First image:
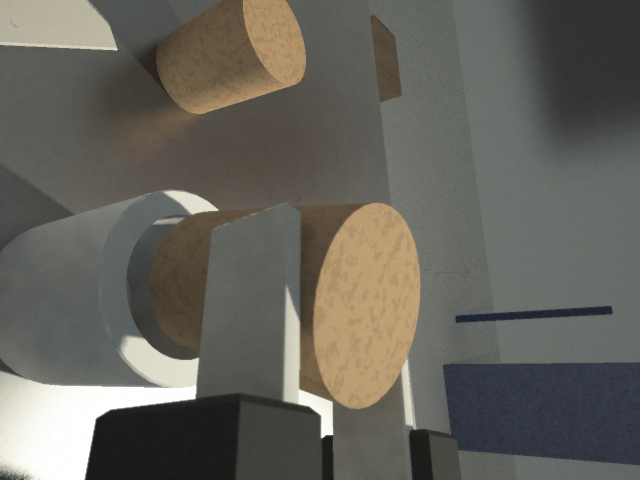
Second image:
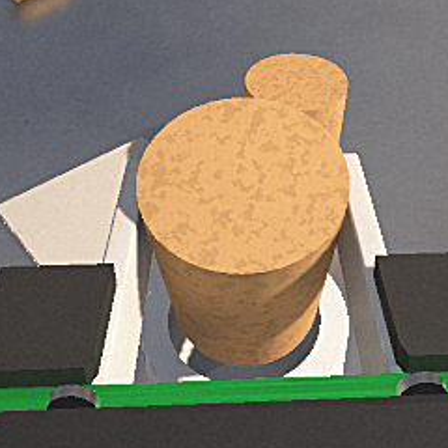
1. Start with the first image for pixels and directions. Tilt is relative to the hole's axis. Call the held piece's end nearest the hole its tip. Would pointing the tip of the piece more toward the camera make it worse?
No
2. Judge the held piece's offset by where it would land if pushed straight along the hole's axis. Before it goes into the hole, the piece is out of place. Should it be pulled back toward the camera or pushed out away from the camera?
Pulled back
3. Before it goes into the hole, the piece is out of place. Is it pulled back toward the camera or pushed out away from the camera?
Pushed out
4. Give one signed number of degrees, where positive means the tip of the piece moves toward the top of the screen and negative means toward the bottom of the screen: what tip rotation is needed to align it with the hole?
-11
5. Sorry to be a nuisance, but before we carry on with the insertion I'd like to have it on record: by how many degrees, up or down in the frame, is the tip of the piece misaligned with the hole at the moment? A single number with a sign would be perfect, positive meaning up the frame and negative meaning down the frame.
+11°
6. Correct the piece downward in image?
Yes
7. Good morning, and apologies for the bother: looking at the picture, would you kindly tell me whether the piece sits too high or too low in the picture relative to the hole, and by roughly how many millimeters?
Too high, by 0.8 mm
